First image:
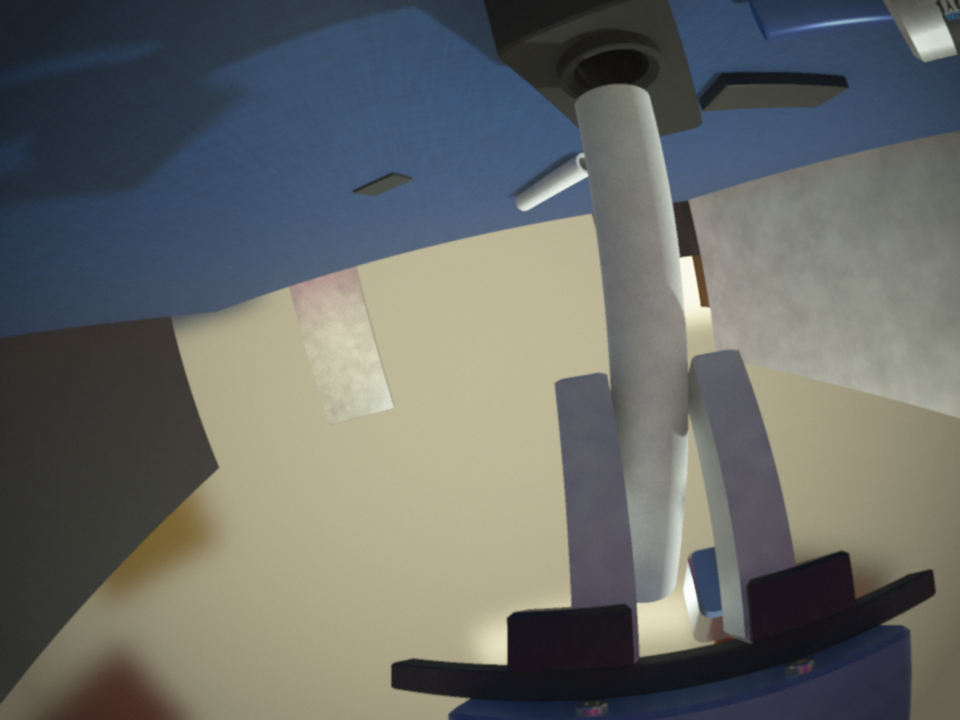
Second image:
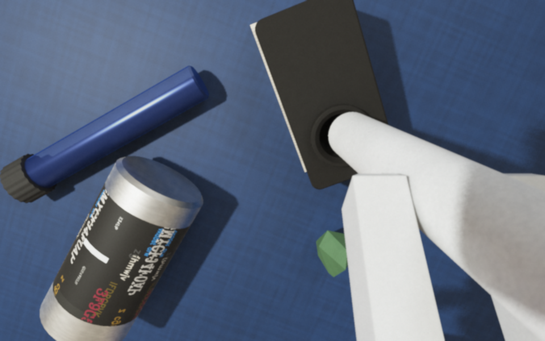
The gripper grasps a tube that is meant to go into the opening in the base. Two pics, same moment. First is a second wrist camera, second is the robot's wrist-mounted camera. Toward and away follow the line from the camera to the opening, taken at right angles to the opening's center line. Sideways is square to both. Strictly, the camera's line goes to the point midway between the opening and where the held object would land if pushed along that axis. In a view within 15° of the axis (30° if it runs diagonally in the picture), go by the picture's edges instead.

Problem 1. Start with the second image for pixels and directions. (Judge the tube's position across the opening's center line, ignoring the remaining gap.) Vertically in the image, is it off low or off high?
High
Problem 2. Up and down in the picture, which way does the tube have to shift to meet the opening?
Down
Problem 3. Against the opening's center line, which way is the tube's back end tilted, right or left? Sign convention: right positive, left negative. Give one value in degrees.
+4
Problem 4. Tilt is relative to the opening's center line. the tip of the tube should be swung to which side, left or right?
right
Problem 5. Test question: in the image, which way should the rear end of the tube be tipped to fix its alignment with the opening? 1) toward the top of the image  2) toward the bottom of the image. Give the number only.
2
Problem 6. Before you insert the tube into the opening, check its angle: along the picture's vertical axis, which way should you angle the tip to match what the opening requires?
Up
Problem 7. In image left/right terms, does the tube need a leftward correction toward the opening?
Yes
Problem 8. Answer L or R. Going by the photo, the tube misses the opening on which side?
R
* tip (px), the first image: (612, 102)
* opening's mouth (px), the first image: (614, 76)
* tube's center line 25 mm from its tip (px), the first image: (631, 201)
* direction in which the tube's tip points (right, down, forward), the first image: [-0.11, -0.99, -0.11]
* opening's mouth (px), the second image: (342, 137)
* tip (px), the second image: (350, 134)
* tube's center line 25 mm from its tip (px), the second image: (373, 149)
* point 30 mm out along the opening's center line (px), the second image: (361, 158)
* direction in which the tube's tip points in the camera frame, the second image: [-0.09, -0.28, 0.96]
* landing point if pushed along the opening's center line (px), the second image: (347, 131)
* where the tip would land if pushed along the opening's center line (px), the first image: (605, 82)
